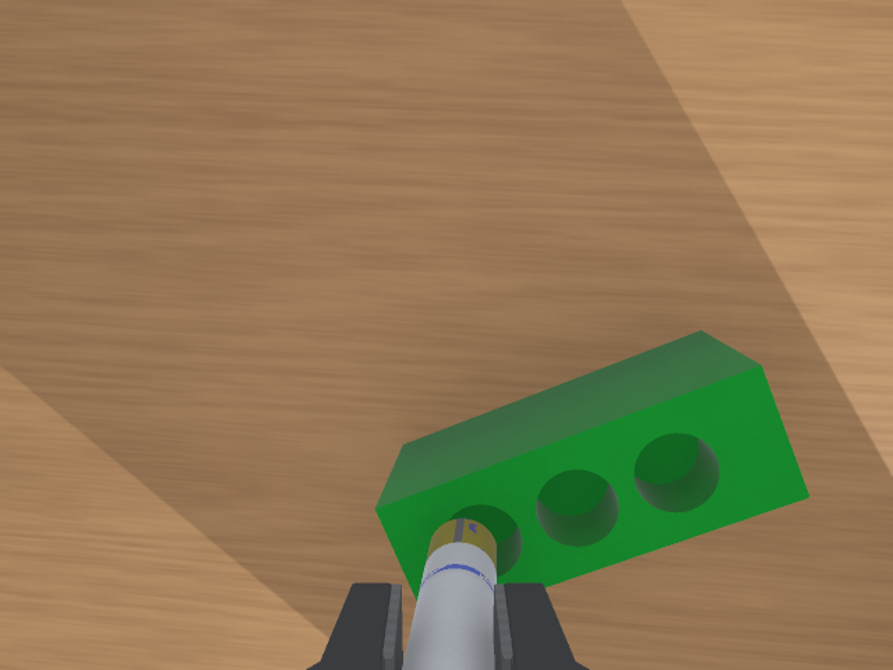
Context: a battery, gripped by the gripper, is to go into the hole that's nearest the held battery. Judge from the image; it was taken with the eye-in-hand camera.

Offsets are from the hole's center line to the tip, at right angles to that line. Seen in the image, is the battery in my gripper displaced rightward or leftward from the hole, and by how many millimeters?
Leftward, 4 mm
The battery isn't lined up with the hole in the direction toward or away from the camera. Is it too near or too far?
Too far
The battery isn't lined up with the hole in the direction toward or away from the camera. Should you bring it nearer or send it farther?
Nearer
